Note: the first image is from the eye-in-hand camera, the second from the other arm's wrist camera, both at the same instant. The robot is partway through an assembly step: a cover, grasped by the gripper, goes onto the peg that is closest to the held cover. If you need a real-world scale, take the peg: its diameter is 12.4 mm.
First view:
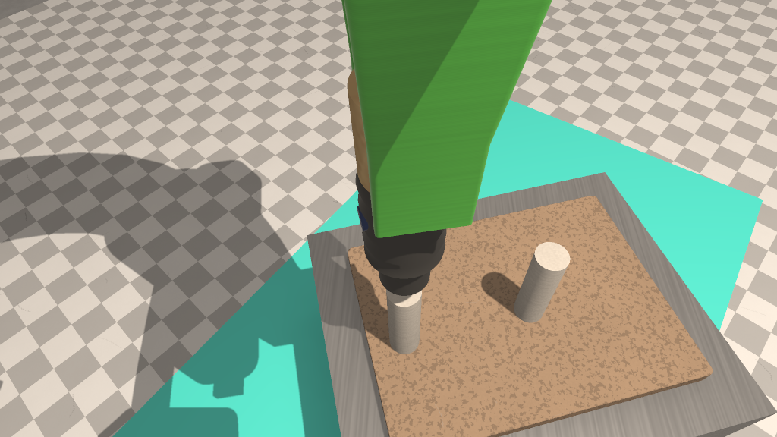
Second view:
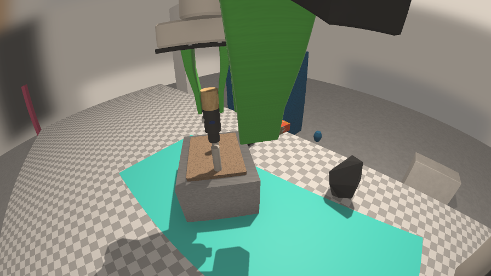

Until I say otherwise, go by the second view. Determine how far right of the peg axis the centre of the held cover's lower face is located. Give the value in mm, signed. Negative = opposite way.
0
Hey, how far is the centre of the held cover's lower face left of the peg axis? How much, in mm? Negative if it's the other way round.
0
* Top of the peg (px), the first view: (404, 290)
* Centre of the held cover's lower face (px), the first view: (404, 273)
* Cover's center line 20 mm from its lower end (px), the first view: (404, 238)
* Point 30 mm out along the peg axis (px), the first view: (403, 240)
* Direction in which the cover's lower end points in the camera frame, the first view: [0.03, 0.61, 0.79]
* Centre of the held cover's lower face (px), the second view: (214, 140)
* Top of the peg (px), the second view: (215, 146)
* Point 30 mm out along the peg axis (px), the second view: (213, 128)
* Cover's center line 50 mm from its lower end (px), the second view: (210, 107)
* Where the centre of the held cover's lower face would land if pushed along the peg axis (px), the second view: (215, 146)
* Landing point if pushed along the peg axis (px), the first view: (404, 290)
